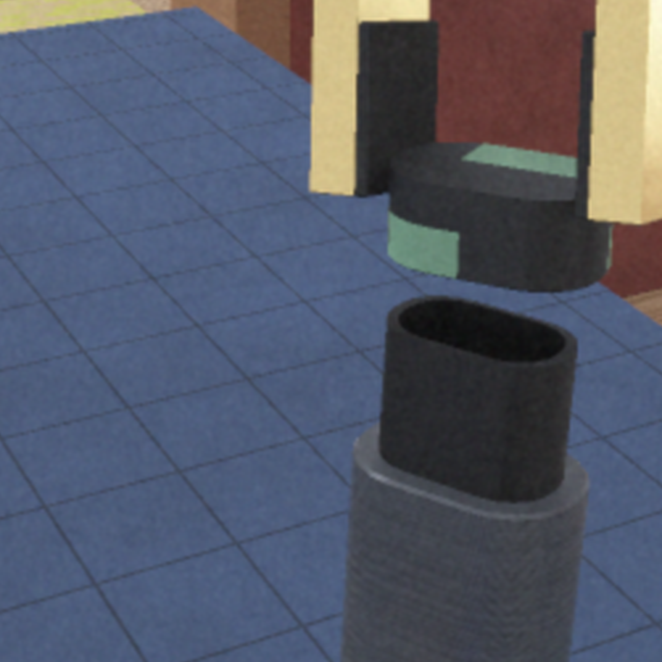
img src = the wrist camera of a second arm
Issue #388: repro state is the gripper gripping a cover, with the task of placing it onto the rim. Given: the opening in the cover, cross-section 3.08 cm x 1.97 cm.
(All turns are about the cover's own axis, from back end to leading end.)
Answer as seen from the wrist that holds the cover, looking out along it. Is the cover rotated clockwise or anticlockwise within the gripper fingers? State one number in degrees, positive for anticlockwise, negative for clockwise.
5
